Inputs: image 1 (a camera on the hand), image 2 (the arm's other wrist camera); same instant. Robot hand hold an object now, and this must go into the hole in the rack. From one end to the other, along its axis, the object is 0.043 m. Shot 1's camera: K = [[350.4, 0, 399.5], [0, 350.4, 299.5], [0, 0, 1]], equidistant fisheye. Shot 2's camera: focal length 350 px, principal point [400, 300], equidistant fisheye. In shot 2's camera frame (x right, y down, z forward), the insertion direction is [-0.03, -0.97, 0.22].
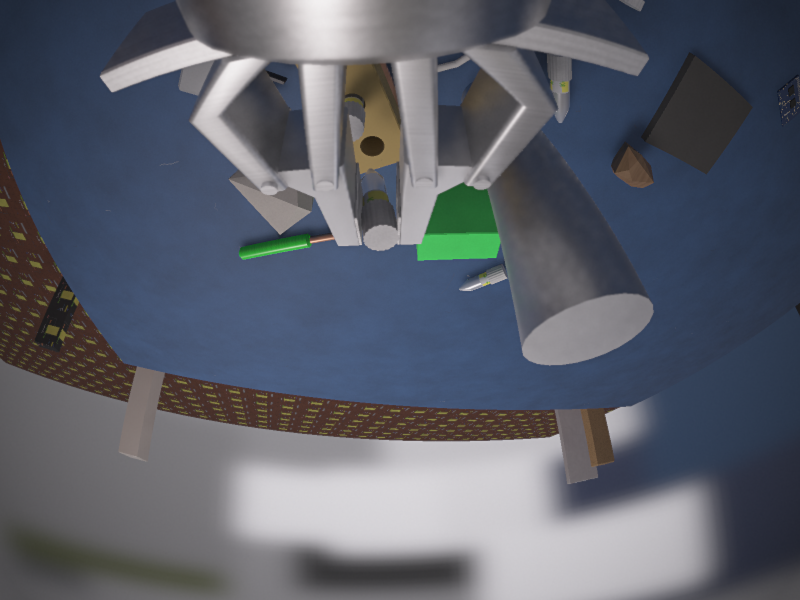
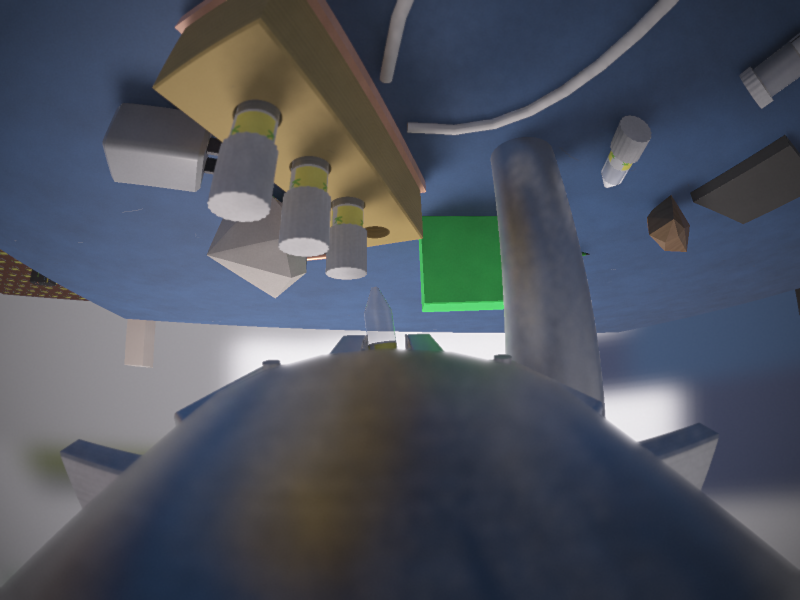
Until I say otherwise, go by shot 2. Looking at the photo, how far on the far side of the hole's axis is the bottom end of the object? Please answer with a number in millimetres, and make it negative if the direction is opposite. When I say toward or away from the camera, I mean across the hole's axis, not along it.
-0.8
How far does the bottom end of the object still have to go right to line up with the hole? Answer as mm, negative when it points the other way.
+0.3
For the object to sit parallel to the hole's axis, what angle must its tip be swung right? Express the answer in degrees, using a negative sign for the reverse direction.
+7
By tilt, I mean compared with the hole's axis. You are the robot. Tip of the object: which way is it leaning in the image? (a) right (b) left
b
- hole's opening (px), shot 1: [372, 146]
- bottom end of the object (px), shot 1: [370, 170]
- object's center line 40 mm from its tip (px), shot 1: [380, 233]
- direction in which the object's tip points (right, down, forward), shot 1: [-0.15, -0.81, 0.56]
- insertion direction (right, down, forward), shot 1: [-0.04, -0.83, 0.56]
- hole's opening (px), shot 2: [374, 232]
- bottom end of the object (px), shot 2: [374, 287]
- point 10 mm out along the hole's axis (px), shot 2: [375, 256]
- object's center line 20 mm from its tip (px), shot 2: [381, 340]
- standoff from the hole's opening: 22.7 mm
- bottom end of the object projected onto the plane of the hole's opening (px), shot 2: [374, 231]
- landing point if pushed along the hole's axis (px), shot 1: [371, 144]
